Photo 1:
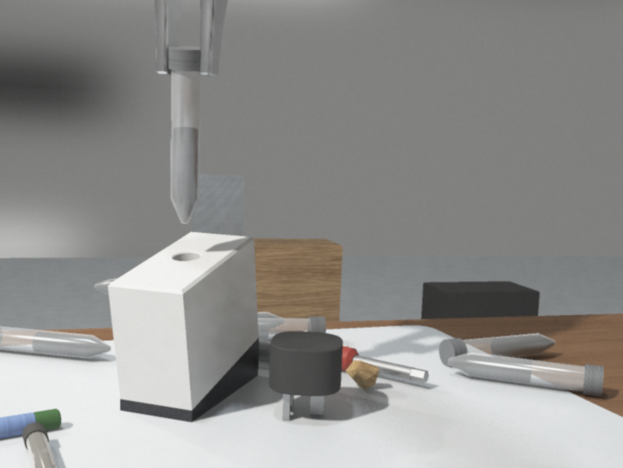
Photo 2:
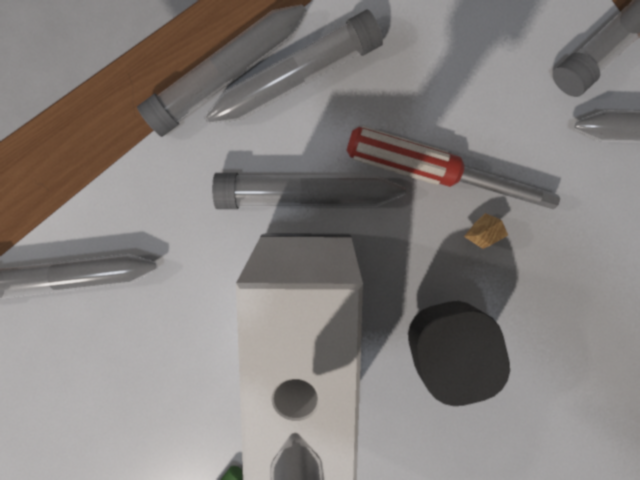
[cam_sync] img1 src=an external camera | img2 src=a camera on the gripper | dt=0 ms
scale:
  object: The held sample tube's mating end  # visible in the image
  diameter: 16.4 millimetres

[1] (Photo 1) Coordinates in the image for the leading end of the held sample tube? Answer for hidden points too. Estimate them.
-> (184, 222)
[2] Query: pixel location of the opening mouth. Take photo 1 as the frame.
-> (186, 256)
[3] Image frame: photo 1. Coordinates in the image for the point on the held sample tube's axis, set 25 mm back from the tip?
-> (185, 181)
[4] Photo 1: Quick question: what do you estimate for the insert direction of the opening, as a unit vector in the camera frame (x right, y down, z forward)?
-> [0.02, 0.95, 0.30]
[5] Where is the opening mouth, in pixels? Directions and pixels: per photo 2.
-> (295, 399)
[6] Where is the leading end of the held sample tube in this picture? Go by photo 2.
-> (294, 437)
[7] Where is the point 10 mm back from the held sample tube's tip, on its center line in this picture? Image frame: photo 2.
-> (295, 458)
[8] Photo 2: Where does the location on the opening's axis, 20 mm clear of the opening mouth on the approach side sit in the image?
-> (292, 433)
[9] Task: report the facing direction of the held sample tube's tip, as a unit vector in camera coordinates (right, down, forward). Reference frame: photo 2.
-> [-0.09, -0.24, 0.97]
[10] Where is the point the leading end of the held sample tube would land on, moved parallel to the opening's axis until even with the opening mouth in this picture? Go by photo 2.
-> (297, 401)
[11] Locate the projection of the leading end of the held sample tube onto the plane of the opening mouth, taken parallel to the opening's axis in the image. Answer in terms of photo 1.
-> (187, 256)
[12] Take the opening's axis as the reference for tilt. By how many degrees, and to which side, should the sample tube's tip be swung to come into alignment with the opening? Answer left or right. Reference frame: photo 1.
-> 5 degrees, right
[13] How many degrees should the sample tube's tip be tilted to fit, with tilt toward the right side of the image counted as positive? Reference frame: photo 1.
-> 5°
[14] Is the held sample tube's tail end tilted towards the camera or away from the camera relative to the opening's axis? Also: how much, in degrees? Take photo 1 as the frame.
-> 2° towards
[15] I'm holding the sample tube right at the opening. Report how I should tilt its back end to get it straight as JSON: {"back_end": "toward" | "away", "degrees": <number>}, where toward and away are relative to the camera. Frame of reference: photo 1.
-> {"back_end": "away", "degrees": 2}
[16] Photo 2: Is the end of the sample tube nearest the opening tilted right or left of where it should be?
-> left
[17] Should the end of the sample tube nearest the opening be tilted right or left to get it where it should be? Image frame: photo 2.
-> right
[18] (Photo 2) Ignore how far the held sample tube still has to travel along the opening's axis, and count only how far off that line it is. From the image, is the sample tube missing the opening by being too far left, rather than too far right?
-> No
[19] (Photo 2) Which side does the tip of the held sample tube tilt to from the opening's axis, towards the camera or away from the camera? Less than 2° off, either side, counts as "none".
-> none
